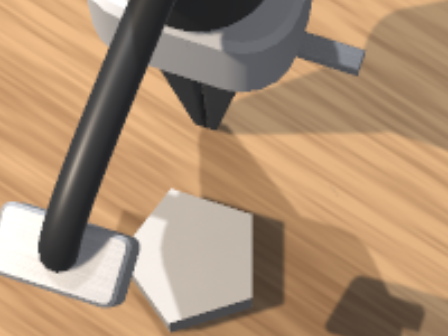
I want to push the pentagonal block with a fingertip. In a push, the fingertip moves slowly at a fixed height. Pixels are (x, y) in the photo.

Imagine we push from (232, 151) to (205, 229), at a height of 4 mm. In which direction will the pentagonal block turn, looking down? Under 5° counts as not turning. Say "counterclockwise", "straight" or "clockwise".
straight
